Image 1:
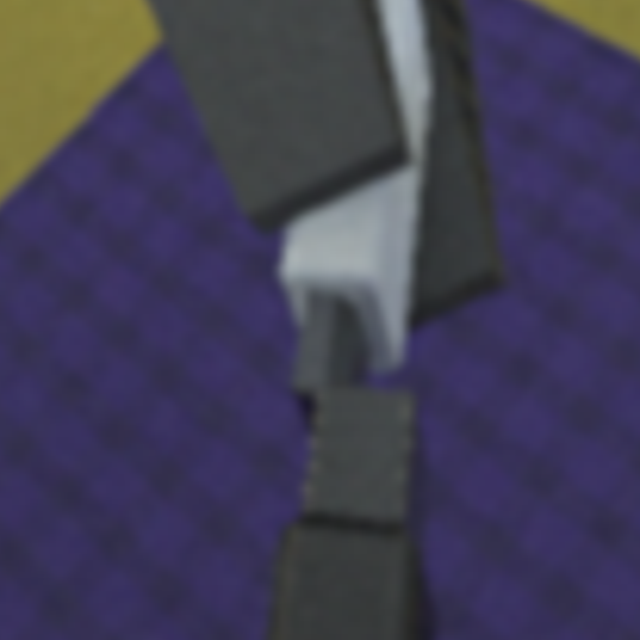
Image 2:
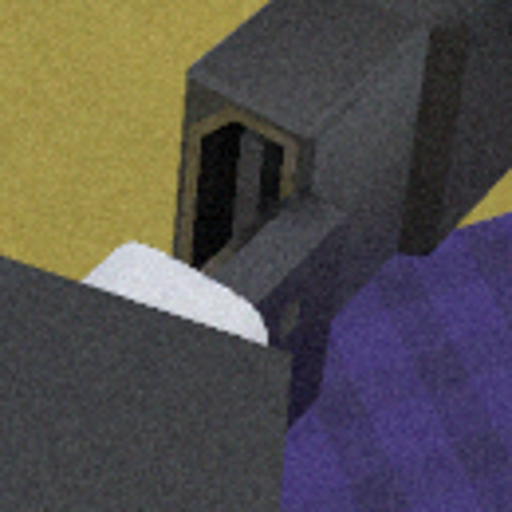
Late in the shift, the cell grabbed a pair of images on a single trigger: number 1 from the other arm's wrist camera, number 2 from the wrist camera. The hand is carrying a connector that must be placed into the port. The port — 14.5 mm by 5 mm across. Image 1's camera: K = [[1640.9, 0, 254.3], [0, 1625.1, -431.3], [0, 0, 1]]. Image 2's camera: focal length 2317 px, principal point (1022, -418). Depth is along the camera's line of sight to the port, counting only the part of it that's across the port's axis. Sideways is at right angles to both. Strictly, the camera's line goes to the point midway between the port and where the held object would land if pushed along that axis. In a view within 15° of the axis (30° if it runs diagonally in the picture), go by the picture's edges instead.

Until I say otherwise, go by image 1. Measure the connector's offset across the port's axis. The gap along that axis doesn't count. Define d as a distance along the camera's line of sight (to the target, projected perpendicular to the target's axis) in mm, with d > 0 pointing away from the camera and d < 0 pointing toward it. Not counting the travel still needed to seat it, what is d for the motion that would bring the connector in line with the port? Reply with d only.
-2.2
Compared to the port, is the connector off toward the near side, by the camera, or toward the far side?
Toward the far side, 2.2 mm.
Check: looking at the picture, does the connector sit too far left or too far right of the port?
Too far left
